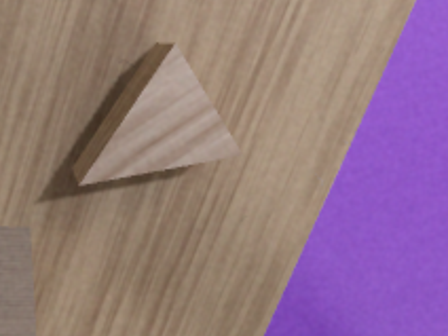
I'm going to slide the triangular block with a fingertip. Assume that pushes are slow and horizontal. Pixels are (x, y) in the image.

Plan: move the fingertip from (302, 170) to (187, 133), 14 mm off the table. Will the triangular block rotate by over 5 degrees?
No.
